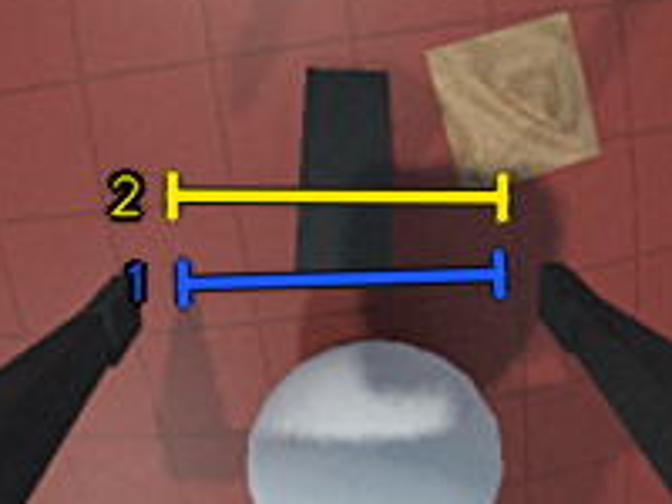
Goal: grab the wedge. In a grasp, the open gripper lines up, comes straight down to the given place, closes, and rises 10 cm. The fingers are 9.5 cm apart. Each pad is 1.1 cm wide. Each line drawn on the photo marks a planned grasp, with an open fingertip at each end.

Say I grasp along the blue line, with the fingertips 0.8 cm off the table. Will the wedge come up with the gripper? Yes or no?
No
